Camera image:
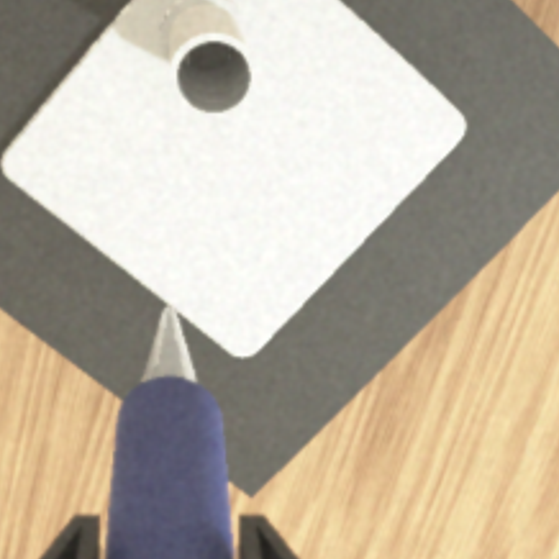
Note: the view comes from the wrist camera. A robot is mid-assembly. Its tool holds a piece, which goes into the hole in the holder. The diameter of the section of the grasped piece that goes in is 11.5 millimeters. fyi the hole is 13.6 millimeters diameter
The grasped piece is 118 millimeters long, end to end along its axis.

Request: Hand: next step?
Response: Move the piece 11 mm right and 43 mm closer to the camera. Then push it straight in.
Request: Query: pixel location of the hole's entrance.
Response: [213, 77]
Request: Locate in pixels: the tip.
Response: [169, 311]
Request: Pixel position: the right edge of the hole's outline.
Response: [250, 75]
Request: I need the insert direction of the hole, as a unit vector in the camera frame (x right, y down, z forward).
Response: [0.00, -0.46, 0.89]
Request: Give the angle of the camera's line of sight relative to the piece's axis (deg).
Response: 20
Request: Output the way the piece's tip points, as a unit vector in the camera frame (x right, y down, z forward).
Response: [0.00, -0.44, 0.90]
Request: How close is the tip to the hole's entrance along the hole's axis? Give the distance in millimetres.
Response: Unclear from nearly end-on: probably 0 to 17 mm. A look from the side would help.
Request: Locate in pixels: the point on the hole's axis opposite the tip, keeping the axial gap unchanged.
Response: [215, 83]
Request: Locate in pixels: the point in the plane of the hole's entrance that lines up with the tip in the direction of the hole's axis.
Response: [169, 299]
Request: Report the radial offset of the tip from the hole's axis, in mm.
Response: 44
